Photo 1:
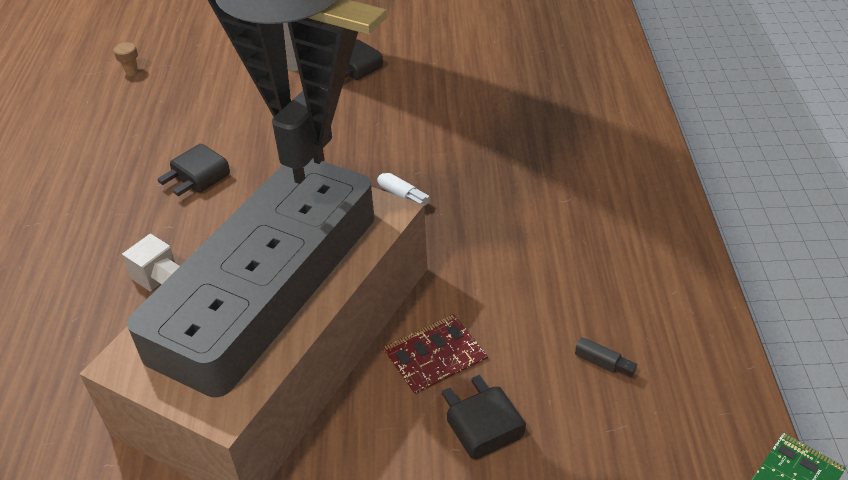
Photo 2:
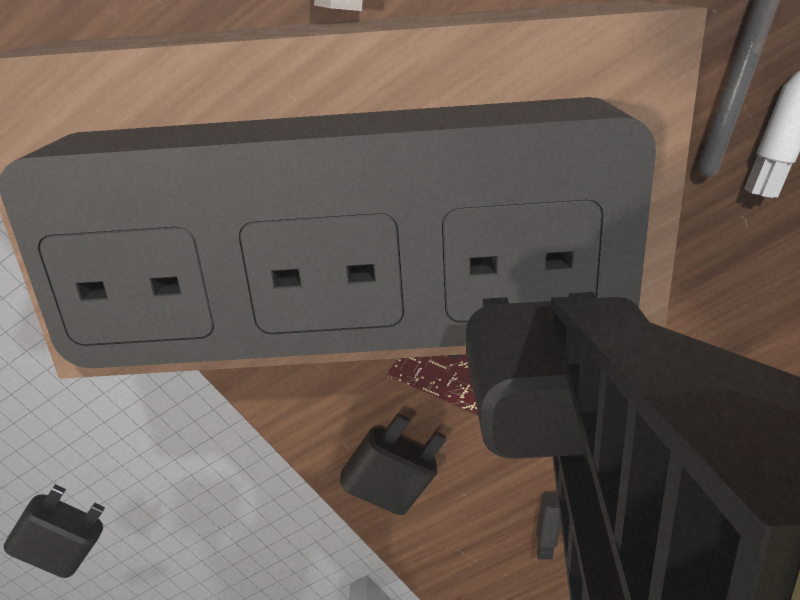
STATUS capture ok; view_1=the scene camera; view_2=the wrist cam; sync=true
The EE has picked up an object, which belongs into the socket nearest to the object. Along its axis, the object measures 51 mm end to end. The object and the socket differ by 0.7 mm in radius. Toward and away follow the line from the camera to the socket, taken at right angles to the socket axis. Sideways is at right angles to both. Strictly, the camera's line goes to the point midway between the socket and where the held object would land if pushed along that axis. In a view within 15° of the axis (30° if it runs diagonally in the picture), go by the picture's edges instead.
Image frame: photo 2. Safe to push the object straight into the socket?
Yes. It's lined up and straight, so slide it straight in.
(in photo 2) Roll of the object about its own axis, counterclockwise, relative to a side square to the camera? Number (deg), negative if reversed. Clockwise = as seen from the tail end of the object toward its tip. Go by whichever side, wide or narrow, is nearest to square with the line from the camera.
-22
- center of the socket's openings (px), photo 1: (314, 199)
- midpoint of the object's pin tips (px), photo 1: (309, 171)
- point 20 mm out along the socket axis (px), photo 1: (310, 175)
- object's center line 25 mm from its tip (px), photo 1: (304, 140)
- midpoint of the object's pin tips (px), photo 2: (537, 301)
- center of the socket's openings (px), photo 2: (521, 263)
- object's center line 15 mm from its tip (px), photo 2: (549, 329)
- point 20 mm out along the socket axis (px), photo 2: (534, 293)
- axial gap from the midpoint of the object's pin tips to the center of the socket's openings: 24.3 mm
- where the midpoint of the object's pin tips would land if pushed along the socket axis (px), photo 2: (520, 264)
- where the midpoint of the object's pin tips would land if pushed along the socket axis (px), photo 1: (314, 199)
